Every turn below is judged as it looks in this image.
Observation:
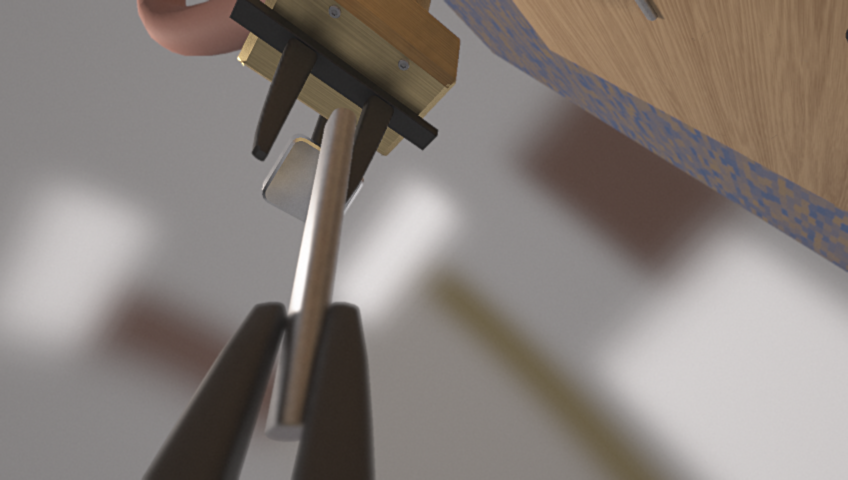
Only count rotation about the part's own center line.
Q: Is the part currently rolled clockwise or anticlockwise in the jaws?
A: clockwise
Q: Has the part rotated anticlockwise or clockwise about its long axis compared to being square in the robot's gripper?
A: clockwise
